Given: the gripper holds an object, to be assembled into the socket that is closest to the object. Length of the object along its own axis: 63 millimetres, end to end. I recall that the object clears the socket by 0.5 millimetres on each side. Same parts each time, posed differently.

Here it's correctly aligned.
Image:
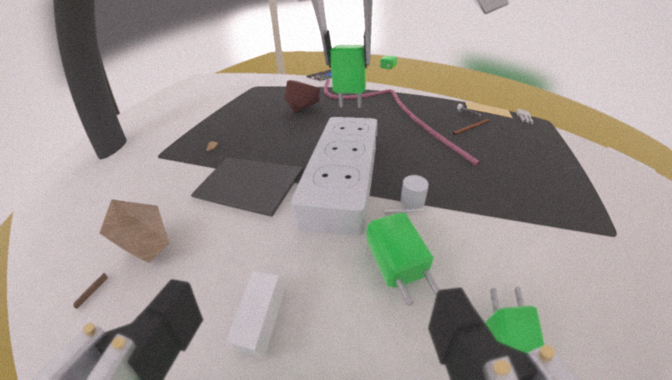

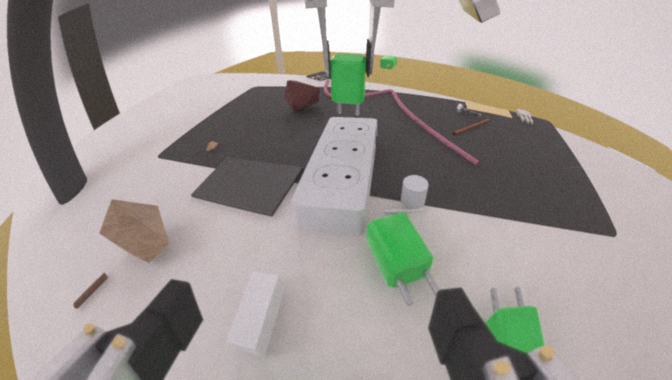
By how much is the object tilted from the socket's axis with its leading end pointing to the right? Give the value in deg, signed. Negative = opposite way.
-2
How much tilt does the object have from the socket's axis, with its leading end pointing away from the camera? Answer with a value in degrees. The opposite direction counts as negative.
8
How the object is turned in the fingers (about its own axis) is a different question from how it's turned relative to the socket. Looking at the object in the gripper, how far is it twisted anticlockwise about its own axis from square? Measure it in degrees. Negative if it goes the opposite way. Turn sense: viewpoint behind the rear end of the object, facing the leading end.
-14
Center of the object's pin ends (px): (348, 113)
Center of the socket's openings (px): (351, 128)
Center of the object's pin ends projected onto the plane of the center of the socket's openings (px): (349, 127)
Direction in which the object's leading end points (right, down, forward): [0.01, 0.67, 0.75]
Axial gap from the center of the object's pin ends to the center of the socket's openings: 16.3 mm

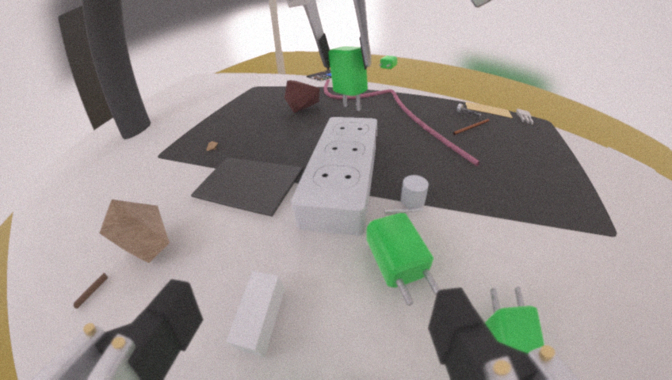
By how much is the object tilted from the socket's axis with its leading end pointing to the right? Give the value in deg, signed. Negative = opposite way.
3
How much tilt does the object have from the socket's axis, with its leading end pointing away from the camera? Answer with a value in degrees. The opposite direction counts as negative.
-1
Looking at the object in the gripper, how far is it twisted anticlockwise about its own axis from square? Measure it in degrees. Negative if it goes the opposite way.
-28
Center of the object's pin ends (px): (352, 108)
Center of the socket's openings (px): (351, 128)
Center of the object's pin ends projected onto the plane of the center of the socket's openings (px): (352, 127)
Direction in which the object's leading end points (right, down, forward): [0.10, 0.77, 0.64]
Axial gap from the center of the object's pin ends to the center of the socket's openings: 23.3 mm

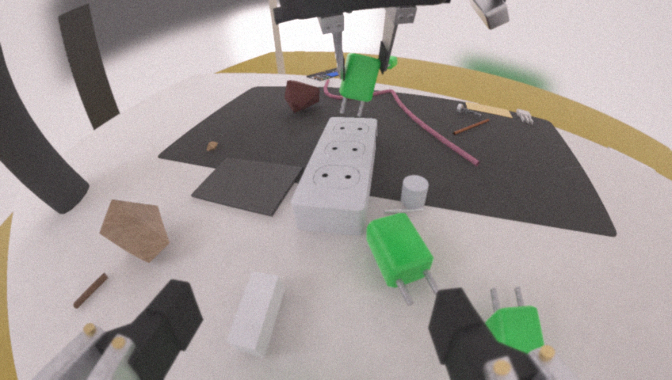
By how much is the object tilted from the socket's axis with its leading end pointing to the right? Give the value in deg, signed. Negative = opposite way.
-15
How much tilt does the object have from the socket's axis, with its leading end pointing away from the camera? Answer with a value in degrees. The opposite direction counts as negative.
-12
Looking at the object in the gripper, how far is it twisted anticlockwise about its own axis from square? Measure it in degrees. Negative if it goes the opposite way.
1
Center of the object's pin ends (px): (350, 114)
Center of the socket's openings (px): (351, 128)
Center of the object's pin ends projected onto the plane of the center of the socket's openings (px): (350, 128)
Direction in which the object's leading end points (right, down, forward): [-0.22, 0.86, 0.47]
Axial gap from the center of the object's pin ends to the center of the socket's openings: 16.3 mm

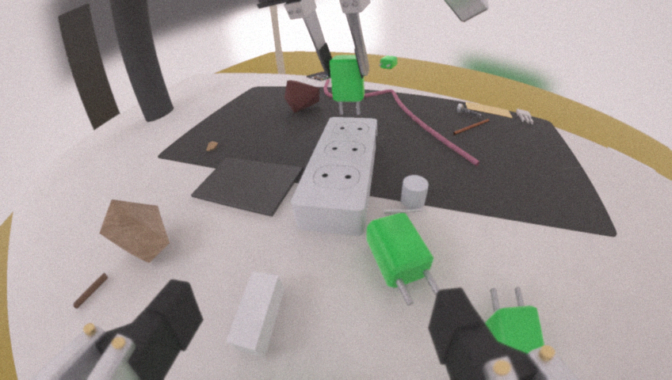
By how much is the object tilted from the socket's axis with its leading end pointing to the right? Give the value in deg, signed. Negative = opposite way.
1
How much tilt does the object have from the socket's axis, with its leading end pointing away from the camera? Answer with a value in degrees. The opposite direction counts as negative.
0
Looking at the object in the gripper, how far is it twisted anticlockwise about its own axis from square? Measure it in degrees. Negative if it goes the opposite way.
15
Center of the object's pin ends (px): (349, 113)
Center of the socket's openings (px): (351, 128)
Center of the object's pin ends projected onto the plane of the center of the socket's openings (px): (350, 123)
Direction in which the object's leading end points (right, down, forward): [0.06, 0.76, 0.64]
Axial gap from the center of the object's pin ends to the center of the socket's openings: 12.1 mm

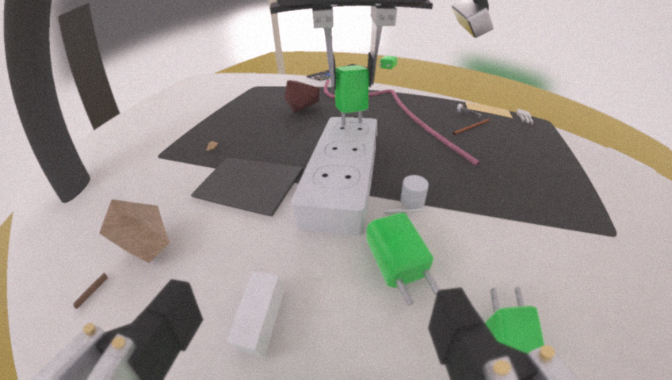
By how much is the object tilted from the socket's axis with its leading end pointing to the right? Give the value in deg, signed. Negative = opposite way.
-1
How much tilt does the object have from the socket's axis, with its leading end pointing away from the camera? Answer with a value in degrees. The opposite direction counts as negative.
-2
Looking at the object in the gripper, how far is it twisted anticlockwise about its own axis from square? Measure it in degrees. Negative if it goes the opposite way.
13
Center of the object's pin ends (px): (351, 124)
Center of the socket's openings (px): (351, 128)
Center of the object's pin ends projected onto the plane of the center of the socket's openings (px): (351, 124)
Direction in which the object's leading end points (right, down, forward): [0.02, 0.78, 0.62]
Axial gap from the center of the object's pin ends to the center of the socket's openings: 0.5 mm
